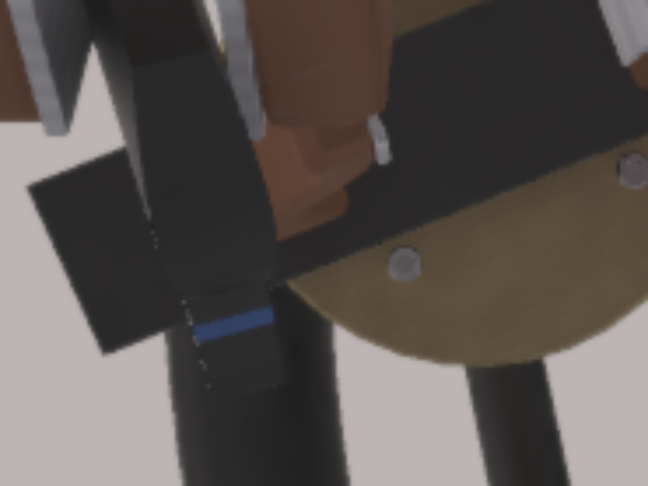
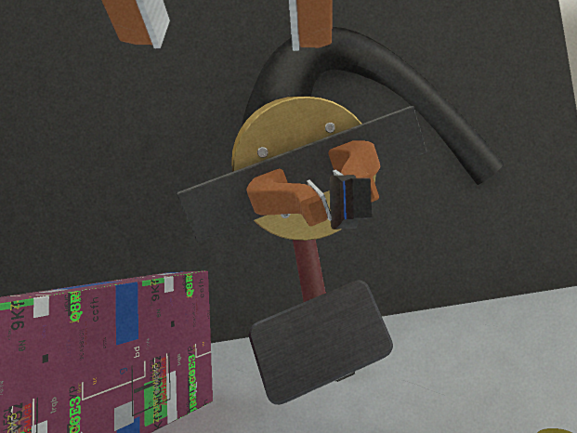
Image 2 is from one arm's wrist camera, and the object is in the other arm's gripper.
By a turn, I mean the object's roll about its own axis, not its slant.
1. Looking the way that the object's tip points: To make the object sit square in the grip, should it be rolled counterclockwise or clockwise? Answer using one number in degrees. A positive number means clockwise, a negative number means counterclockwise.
20

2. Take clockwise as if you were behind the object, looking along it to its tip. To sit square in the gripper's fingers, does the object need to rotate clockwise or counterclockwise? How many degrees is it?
clockwise, 20°
